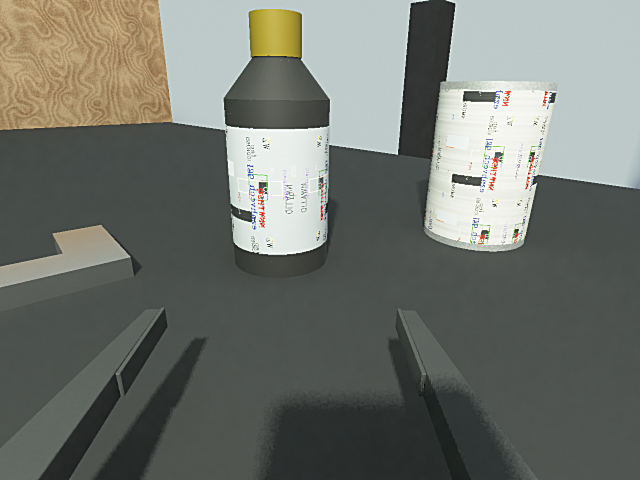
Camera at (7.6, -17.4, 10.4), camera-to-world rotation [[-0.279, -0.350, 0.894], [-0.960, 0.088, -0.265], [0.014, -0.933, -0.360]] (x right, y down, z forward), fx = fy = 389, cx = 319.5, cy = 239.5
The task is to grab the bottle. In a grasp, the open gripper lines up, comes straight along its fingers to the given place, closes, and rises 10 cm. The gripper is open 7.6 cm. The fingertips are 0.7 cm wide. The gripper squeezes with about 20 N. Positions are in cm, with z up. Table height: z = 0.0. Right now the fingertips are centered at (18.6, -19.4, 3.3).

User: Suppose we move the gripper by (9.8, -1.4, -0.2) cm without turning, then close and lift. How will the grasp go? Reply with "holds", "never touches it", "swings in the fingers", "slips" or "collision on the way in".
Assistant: slips
